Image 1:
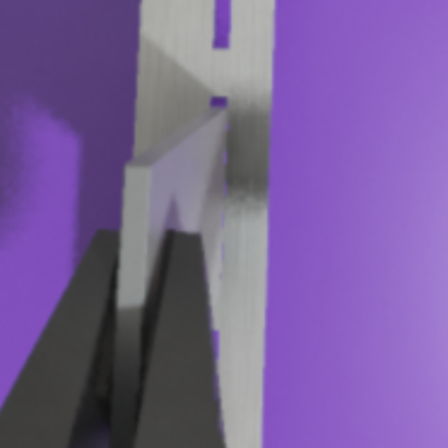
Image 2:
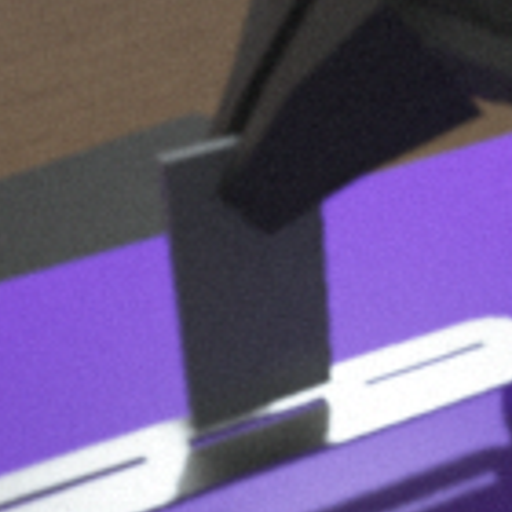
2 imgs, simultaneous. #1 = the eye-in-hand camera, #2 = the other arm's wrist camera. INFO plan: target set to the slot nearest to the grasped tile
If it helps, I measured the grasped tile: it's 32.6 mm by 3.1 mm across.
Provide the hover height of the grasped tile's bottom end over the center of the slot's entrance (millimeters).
3.0
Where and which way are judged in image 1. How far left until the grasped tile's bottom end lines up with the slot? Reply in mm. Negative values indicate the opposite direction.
0.4
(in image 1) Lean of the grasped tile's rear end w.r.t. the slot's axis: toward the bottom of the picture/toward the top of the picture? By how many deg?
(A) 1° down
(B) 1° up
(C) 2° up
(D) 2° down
C
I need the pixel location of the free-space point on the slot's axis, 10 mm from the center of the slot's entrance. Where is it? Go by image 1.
[208, 199]
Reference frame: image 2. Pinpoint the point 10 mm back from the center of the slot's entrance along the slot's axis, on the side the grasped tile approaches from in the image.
[256, 379]
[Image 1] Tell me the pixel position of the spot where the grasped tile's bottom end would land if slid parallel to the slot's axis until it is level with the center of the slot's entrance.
[217, 193]
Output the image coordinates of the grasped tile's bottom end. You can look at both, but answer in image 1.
[215, 197]
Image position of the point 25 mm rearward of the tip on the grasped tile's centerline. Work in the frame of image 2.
[254, 302]
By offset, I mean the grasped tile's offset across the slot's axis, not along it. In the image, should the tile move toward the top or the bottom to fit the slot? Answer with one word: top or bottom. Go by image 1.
top
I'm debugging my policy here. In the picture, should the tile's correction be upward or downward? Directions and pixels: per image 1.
Upward
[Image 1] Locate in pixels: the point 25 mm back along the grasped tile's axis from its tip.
[189, 233]
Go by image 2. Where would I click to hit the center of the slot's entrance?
[259, 420]
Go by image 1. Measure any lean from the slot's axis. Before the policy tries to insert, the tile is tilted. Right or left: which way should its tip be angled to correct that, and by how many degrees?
Left, 2 degrees
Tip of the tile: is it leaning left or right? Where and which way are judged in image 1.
Right.
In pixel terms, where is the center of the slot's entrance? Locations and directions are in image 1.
[215, 186]
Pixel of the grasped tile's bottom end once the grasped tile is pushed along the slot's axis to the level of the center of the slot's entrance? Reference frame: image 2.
[264, 417]
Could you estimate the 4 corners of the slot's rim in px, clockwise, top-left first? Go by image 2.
[184, 440], [323, 393], [331, 400], [191, 448]
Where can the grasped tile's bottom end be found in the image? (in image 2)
[263, 405]
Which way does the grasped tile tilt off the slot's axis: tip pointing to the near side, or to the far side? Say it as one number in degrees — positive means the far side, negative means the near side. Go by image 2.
2
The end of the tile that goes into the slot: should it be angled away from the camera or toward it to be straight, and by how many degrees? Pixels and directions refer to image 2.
Toward the camera, 2°
